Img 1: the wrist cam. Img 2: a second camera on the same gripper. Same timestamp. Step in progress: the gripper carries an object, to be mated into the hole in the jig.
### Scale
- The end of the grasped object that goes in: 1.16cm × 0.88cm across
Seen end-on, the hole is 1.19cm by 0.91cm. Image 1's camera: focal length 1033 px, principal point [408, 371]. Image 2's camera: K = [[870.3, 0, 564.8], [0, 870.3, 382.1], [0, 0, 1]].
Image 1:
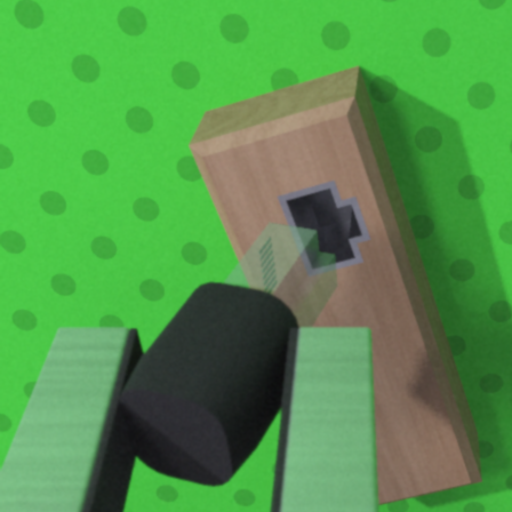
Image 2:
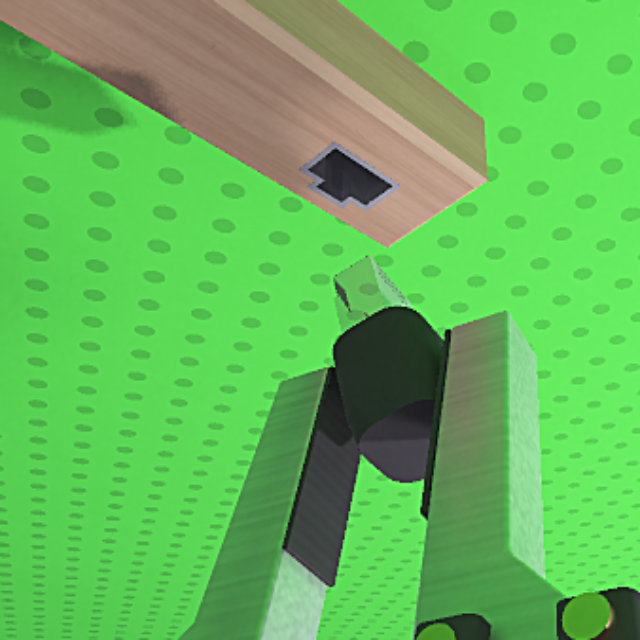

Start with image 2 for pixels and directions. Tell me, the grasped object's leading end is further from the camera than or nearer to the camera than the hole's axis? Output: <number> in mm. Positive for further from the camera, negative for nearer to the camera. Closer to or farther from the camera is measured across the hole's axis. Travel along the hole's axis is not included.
3.1

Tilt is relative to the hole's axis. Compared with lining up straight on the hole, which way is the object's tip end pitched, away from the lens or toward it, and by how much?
Away from the lens, 18°

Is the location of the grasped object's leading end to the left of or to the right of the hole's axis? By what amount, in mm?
Right, 3.8 mm

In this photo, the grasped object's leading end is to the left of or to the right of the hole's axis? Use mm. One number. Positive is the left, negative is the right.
-3.8

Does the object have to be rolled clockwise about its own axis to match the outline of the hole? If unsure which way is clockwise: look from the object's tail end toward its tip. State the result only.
No
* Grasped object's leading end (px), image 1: [298, 262]
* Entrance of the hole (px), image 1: [321, 229]
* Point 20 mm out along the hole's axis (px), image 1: [310, 293]
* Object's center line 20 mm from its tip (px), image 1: [231, 357]
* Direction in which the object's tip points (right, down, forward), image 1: [0.32, -0.64, 0.70]
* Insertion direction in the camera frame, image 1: [0.00, -0.54, 0.84]
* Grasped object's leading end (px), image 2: [372, 289]
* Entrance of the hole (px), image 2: [351, 177]
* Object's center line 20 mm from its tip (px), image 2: [396, 372]
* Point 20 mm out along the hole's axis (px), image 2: [347, 275]
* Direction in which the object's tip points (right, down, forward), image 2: [-0.32, -0.66, 0.68]
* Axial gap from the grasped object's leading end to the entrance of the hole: 20.0 mm
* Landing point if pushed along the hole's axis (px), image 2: [374, 192]
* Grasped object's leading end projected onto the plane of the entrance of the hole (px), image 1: [310, 200]

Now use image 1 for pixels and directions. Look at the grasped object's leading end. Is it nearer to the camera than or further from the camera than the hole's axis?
Nearer
